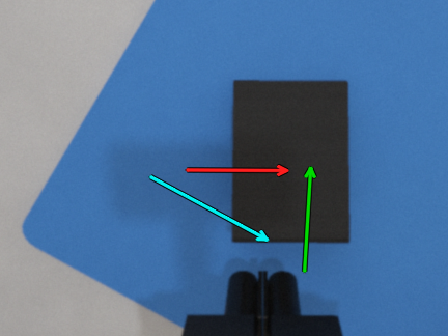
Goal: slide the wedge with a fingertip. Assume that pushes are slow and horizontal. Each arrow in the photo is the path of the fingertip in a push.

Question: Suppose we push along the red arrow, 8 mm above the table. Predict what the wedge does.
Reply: It slides along with almost no turn.
